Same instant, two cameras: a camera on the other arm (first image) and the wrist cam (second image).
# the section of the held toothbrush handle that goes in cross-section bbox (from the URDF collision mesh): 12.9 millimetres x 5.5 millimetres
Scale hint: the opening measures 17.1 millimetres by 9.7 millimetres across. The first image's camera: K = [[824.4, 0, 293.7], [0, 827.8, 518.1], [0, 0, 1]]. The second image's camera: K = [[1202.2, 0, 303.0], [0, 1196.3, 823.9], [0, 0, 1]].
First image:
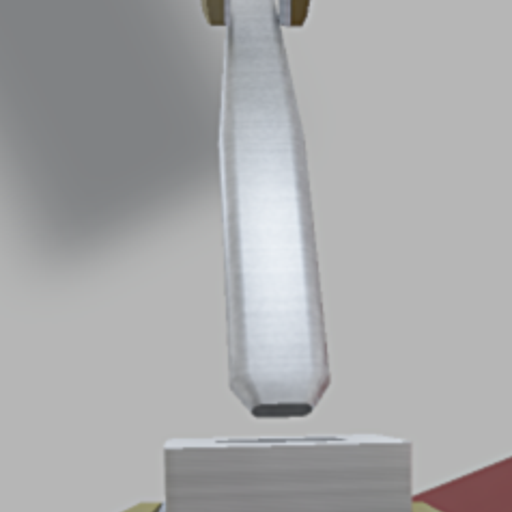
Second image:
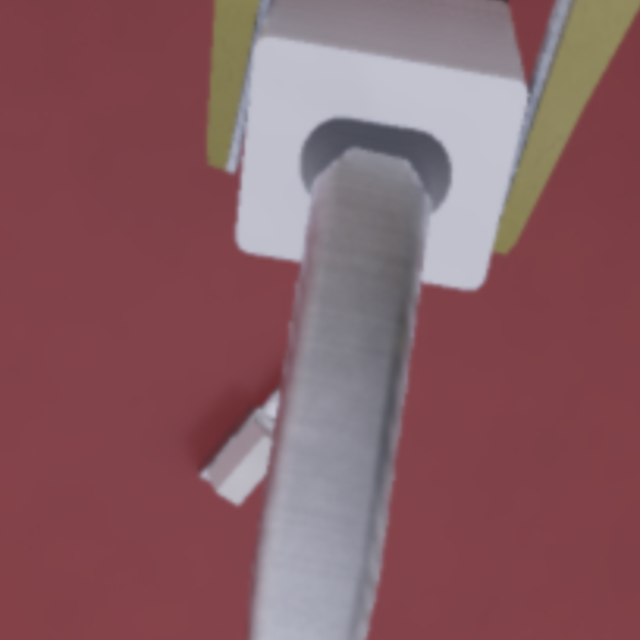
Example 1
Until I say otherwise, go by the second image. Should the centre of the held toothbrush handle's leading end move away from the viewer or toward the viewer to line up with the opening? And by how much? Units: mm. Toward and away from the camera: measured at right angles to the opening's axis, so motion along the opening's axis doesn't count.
away, 2 mm
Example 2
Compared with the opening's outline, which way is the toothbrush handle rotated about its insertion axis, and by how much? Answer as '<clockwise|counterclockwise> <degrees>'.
clockwise 4
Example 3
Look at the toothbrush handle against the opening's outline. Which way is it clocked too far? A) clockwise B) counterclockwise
A
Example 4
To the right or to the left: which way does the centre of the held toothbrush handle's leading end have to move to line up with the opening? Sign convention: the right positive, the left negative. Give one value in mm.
0
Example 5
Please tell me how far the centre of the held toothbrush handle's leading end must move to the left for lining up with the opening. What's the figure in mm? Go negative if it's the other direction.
0
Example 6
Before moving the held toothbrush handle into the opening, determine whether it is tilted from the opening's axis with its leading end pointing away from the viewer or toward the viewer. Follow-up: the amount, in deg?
toward, 33 degrees
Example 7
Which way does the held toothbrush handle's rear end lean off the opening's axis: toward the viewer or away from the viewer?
away
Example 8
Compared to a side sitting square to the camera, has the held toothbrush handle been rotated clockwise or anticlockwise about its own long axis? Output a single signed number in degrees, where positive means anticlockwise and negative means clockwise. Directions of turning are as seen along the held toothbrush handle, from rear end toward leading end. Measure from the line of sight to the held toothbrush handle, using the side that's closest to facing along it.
-5
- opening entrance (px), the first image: [281, 440]
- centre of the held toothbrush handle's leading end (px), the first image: [282, 410]
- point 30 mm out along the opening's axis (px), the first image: [276, 194]
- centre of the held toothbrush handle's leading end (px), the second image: [377, 164]
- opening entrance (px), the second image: [375, 171]
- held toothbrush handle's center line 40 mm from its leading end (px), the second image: [325, 506]
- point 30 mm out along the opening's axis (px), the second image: [367, 278]
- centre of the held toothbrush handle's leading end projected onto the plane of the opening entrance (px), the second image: [378, 153]
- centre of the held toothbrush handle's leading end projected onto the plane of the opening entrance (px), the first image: [282, 441]
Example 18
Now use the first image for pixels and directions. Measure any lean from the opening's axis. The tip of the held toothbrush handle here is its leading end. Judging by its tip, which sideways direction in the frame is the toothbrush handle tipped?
Right
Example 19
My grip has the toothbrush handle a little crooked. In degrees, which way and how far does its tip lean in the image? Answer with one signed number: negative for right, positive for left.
-3°
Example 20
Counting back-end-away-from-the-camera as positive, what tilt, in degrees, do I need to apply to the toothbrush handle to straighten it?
-34 degrees
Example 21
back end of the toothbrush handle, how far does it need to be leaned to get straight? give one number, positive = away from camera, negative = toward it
-34°
